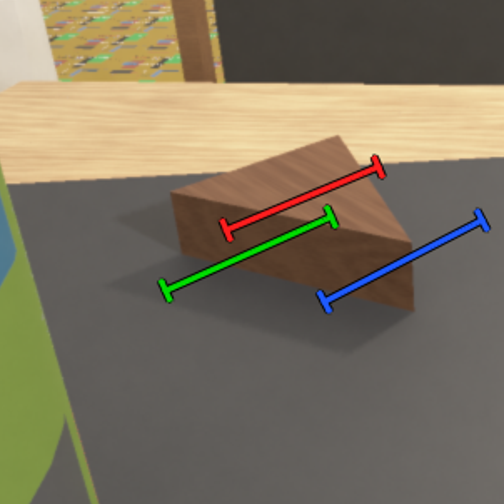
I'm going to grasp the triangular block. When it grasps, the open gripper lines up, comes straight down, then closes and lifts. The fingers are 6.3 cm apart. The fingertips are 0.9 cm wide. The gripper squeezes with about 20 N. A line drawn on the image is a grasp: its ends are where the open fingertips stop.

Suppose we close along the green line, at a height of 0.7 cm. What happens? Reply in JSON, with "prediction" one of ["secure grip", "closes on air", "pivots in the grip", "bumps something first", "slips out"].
{"prediction": "bumps something first"}
